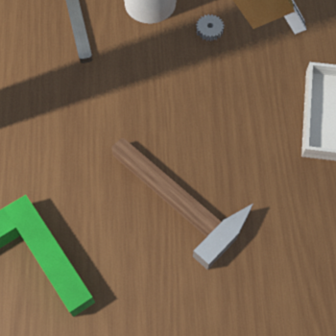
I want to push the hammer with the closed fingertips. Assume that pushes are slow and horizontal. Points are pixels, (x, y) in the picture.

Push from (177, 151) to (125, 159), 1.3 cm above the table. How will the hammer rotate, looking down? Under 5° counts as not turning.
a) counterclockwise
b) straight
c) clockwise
a
